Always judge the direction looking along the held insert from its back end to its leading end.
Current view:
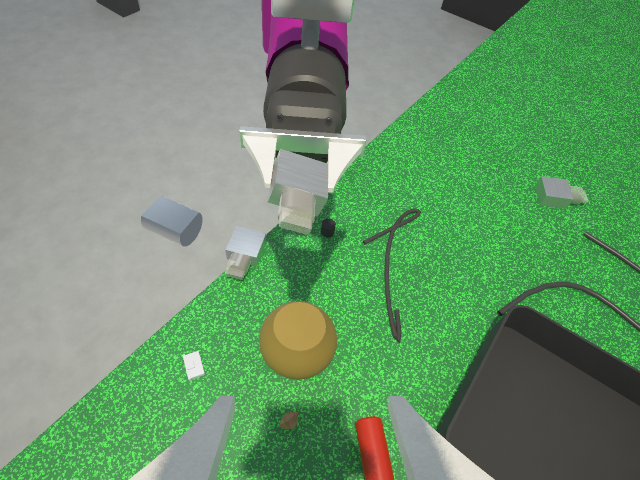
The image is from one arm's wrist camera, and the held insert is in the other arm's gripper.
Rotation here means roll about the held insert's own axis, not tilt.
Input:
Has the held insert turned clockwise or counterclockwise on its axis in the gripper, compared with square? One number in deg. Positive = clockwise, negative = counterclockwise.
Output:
-17
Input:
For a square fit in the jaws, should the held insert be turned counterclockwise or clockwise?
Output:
Clockwise
